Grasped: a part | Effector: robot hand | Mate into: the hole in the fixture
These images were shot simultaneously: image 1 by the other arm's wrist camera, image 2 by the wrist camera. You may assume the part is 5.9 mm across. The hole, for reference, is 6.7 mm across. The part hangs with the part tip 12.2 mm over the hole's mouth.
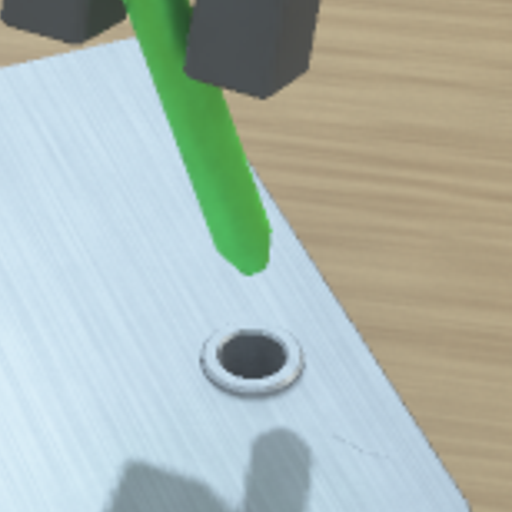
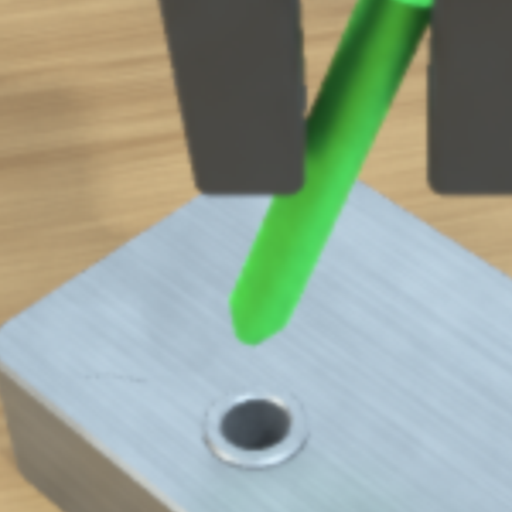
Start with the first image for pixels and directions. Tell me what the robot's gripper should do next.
Swing the part's back end 18.4° to the right and 7.8° nearer to the camera, pivoting on its tip. Then slide it straight in.
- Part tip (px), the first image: x=253, y=266
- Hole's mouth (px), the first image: x=252, y=353
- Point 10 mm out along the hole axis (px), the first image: x=254, y=280
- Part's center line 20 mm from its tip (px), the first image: x=192, y=99
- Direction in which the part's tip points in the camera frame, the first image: [0.29, 0.82, 0.50]
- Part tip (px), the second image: x=248, y=333
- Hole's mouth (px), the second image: x=255, y=421
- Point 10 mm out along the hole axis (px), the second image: x=250, y=352
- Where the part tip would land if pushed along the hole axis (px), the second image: x=255, y=418
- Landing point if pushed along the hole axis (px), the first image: x=251, y=356
